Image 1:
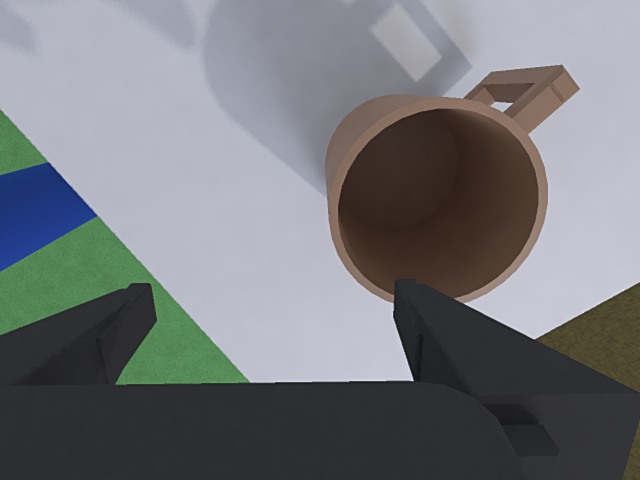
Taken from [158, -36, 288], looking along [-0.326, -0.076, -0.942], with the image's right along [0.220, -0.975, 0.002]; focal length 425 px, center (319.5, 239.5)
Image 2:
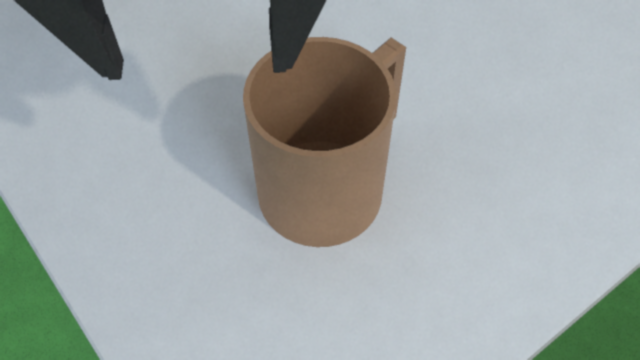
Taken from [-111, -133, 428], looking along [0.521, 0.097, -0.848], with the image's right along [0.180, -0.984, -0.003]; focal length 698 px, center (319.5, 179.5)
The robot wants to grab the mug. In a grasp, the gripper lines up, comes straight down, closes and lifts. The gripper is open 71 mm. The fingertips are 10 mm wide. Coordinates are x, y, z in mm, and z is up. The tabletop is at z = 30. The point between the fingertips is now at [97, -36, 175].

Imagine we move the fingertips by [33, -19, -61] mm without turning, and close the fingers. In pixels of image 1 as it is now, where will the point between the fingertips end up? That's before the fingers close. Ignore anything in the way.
[348, 170]

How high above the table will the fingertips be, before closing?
84 mm

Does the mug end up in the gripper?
Yes

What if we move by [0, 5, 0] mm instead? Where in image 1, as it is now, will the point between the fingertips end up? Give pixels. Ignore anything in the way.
[257, 297]

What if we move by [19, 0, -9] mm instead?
[289, 231]

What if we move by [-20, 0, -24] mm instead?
[271, 316]
